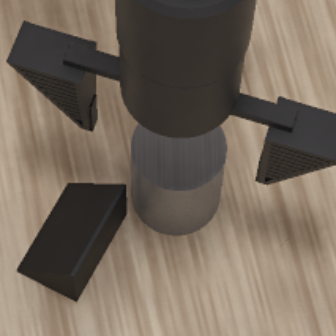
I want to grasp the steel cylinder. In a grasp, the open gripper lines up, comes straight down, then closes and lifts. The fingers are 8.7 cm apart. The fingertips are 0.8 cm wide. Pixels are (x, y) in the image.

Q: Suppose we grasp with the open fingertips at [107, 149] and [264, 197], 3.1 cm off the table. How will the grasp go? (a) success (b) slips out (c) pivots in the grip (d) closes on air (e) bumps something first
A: a
